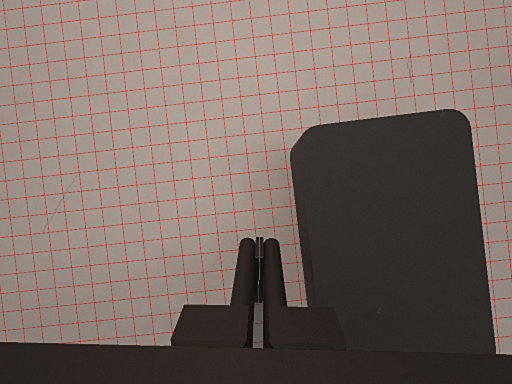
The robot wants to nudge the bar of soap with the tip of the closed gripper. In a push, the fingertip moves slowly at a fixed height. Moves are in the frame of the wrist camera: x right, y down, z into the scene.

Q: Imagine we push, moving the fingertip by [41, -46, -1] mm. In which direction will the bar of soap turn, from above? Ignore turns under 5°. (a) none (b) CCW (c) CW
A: c
